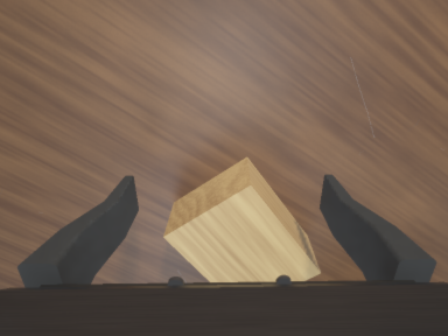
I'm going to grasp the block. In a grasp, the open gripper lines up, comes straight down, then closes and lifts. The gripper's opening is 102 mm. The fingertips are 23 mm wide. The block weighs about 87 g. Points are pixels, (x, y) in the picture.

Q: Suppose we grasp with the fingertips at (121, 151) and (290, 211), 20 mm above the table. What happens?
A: A finger hits the block on the way in.
